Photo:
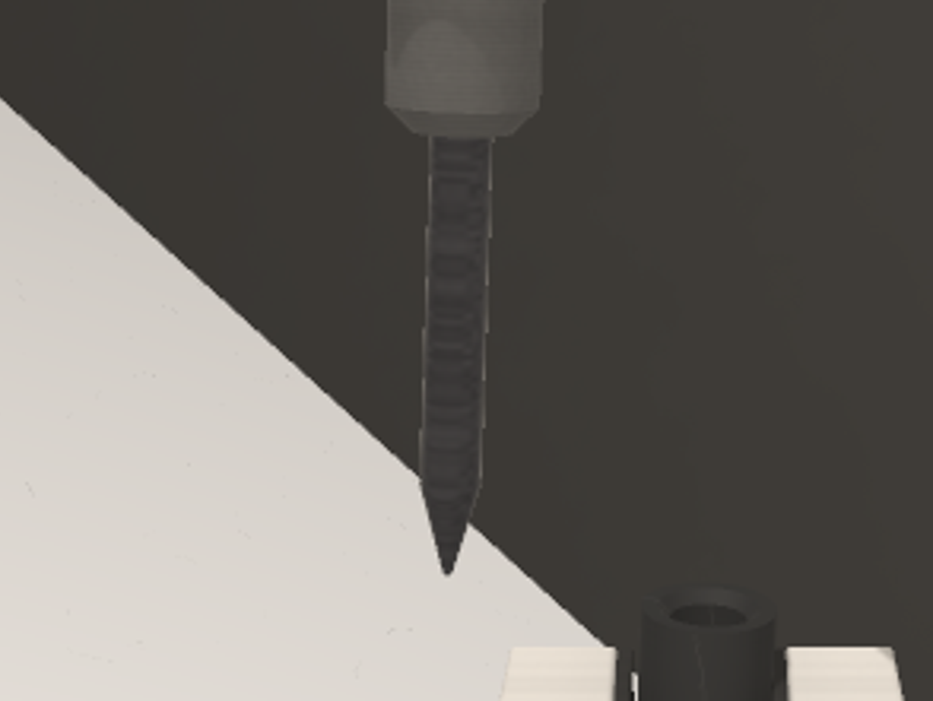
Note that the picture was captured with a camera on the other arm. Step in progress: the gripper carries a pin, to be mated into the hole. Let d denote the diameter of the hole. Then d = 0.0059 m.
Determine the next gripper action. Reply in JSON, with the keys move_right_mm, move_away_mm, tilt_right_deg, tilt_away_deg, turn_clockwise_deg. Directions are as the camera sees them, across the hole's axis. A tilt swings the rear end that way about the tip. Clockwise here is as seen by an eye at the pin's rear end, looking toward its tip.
{"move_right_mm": 19.9, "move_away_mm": -2.6, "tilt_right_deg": 0, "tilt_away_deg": 0, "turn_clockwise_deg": 0}
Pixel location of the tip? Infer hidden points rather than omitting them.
[447, 573]
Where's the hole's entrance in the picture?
[709, 606]
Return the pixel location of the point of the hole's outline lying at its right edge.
[747, 607]
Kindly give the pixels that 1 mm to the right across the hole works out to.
13.2
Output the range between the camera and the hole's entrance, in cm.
13.9 cm
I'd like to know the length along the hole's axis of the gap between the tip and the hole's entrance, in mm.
1.1
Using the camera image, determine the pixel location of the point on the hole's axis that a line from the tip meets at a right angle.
[709, 592]
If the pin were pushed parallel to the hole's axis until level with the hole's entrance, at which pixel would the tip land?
[447, 587]
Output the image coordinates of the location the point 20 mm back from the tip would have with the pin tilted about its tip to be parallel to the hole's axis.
[457, 314]
